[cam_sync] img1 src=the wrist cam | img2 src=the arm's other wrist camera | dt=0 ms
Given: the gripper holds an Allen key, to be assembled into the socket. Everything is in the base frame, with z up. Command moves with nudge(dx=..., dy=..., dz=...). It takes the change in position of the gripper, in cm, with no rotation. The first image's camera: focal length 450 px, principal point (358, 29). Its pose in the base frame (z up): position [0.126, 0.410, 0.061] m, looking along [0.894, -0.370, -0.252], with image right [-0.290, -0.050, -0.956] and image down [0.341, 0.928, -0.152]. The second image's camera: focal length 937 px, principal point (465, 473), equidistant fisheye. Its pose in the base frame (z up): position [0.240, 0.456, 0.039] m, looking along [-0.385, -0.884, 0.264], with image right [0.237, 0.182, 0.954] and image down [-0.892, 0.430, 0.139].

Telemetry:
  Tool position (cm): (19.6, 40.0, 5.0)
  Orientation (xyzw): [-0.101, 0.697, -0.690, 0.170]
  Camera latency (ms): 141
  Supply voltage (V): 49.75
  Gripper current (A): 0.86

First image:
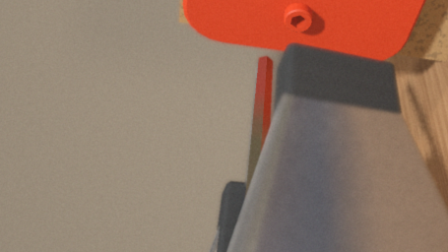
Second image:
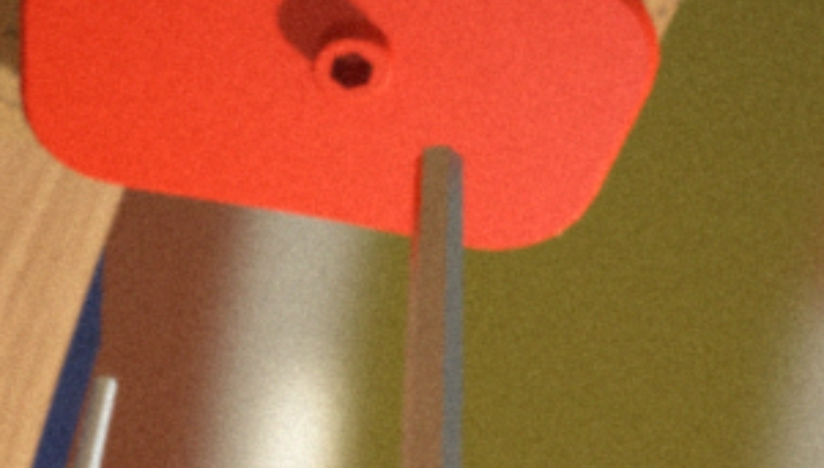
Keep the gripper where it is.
nudge(dx=0.0, dy=0.0, dz=0.0)
